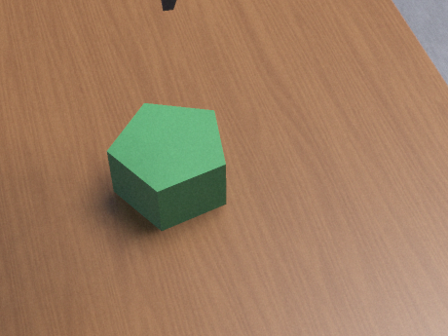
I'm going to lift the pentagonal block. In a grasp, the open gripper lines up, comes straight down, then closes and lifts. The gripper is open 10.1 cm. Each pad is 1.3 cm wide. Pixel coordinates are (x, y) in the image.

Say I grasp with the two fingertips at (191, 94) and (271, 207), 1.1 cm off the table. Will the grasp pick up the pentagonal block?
No
